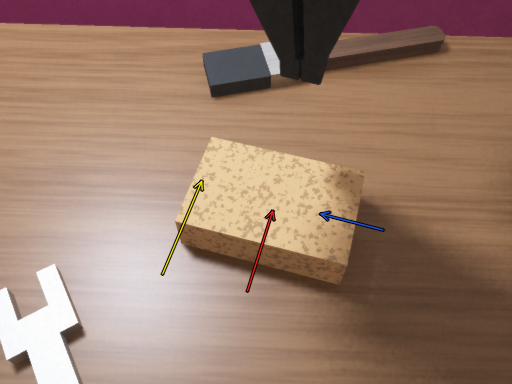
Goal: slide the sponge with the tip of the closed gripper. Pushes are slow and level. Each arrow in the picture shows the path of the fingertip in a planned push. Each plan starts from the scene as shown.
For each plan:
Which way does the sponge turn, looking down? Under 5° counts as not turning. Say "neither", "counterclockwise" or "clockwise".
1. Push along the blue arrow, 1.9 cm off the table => neither
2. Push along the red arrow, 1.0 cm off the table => neither
